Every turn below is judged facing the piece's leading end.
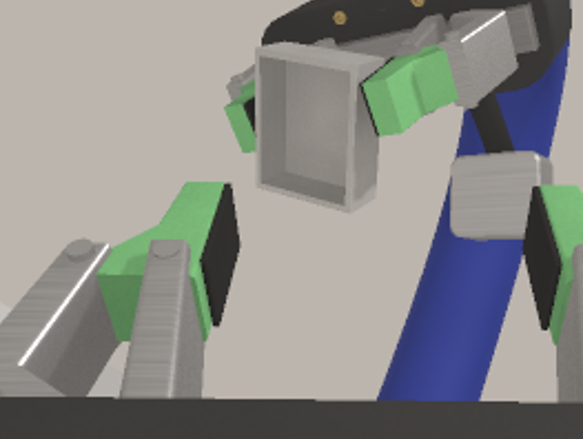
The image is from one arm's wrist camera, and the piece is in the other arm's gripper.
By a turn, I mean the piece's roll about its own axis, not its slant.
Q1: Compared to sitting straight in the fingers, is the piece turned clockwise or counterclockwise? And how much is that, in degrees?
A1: 17.6° clockwise
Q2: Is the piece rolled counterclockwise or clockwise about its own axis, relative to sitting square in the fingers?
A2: Clockwise
